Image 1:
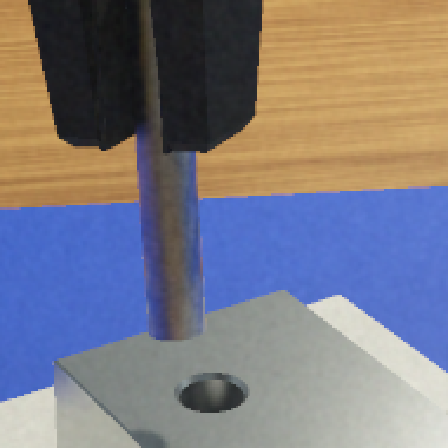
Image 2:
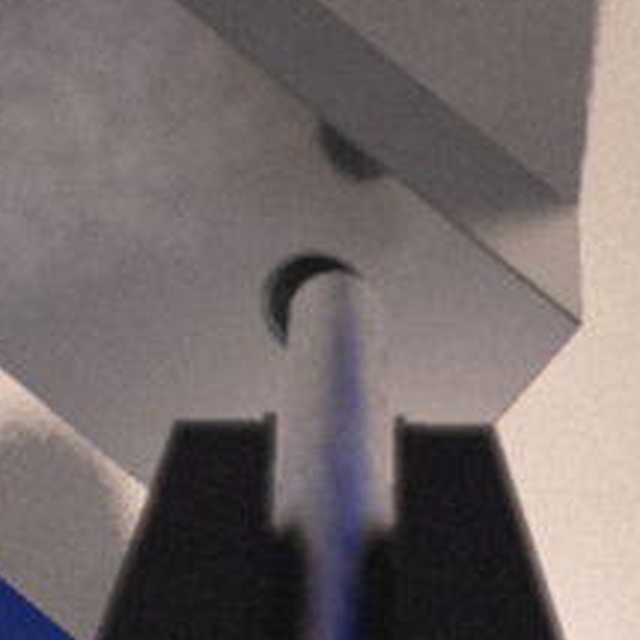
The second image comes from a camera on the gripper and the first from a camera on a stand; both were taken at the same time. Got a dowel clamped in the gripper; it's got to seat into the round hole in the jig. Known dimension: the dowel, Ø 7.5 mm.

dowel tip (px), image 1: [177, 330]
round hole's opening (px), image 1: [211, 392]
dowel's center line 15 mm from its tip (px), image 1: [170, 219]
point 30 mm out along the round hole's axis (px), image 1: [212, 189]
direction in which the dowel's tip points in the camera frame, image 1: [0.03, 0.97, 0.23]
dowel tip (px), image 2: [336, 314]
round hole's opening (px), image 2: [315, 304]
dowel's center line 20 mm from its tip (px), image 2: [334, 474]
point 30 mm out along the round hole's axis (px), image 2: [252, 475]
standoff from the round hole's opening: 10.9 mm
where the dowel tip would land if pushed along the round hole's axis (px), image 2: [353, 264]
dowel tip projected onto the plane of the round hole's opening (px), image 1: [177, 402]
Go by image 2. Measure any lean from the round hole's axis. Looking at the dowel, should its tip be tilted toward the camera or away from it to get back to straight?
away
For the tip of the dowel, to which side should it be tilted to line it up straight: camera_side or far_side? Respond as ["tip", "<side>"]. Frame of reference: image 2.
["tip", "far_side"]
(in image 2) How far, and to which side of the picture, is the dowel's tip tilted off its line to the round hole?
9° to the left
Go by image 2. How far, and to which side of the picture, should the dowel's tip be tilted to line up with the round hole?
9° to the right
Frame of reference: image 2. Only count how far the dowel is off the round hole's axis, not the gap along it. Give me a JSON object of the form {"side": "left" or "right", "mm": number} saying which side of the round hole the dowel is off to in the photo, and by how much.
{"side": "right", "mm": 1.9}
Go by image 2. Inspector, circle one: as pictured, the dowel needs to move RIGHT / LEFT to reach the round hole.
Left
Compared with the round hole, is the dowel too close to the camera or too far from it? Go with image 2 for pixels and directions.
Too close
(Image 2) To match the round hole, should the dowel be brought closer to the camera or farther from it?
Farther
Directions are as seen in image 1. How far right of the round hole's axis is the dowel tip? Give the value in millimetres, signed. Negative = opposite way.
-4.5
